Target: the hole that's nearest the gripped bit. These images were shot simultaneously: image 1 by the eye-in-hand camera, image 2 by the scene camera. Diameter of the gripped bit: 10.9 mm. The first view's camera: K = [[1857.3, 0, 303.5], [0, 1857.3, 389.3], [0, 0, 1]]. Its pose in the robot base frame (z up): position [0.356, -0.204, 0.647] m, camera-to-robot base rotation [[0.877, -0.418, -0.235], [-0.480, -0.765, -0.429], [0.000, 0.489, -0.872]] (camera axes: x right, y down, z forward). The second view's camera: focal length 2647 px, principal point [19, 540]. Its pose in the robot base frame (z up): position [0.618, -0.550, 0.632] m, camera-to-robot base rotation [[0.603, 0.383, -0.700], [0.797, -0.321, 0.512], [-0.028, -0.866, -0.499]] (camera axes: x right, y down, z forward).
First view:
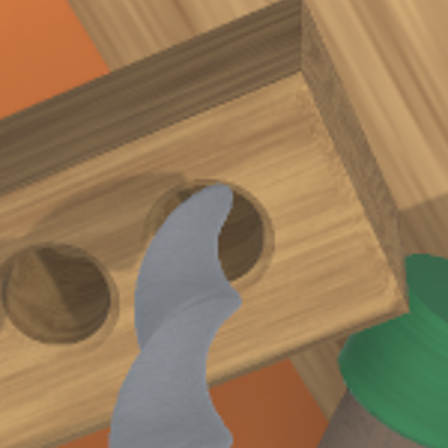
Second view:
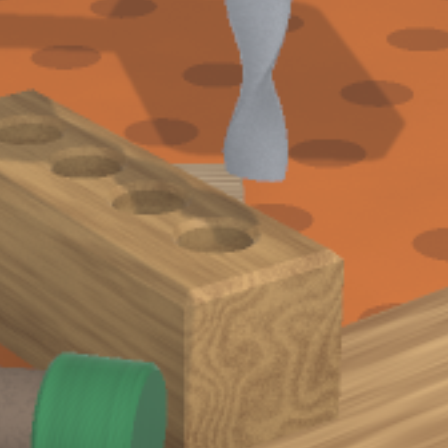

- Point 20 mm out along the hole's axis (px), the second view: [216, 122]
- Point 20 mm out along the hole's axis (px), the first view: [200, 319]
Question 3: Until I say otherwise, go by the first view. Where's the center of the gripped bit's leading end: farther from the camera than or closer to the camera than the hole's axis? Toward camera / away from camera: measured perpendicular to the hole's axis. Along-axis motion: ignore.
Closer
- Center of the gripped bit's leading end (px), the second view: [255, 174]
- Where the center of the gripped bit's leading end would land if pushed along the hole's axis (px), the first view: [202, 185]
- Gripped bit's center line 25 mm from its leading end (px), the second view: [257, 30]
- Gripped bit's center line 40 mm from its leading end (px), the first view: [175, 403]
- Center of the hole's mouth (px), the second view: [215, 234]
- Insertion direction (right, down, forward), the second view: [0.03, 0.87, 0.50]
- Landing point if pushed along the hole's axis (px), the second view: [254, 229]
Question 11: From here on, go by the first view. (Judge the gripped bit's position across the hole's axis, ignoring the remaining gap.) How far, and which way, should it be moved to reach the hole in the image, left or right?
1.5 mm right
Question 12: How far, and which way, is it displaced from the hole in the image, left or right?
1.5 mm left
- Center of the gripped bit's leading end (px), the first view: [197, 221]
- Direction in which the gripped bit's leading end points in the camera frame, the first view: [0.00, -0.49, 0.87]
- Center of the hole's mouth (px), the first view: [208, 240]
